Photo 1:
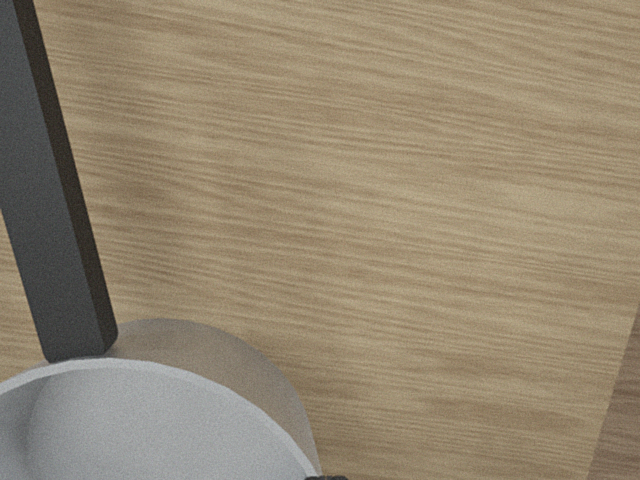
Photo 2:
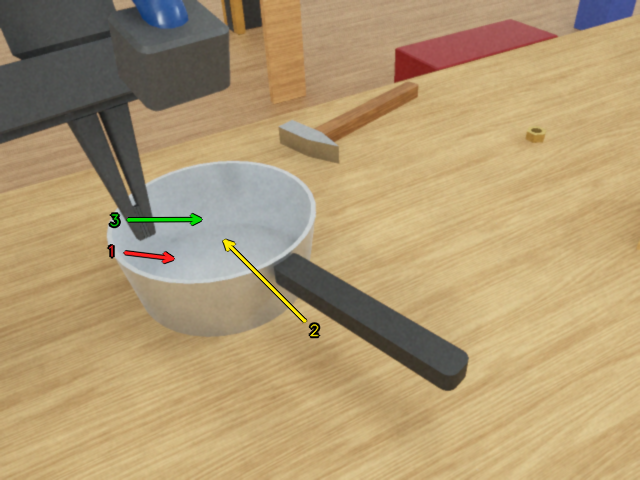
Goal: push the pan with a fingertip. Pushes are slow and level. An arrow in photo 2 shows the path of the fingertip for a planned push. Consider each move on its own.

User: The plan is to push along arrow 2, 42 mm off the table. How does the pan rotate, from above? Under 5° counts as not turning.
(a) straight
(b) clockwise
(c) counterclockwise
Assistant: a

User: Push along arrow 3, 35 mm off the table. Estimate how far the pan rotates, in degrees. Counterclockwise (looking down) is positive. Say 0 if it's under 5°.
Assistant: -17
